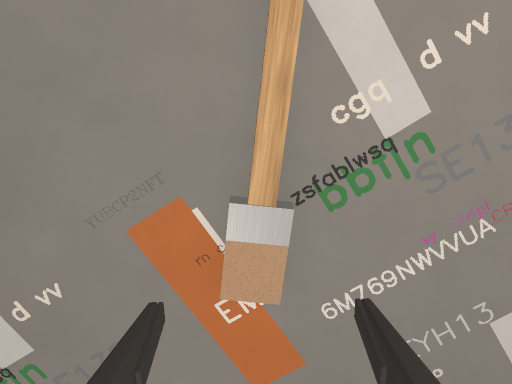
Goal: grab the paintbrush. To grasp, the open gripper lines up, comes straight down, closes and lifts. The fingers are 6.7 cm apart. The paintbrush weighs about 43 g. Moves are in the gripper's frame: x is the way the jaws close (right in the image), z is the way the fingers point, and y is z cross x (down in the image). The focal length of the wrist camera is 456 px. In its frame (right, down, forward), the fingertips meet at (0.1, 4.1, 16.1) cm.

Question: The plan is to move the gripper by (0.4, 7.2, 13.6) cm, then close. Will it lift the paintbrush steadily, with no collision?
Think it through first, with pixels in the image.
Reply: Open fingertips: (215, 285) and (313, 283)
Their height above the table: 0.6 cm
Way in: clear.
The fingers overlap it by 0.6 cm from their tips.
Width at the pads: 4.1 cm
Once gripped, the pads press on it head-on.
Weight: about 43 g
Center of mass: (263, 189), 7.0 cm horizontally from the middle of where it's gripped
The pads can hold that.
Answer: Yes

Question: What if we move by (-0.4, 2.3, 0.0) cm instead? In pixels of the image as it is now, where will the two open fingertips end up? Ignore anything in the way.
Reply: (160, 363) and (341, 360)

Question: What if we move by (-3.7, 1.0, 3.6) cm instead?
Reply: (97, 284) and (251, 281)
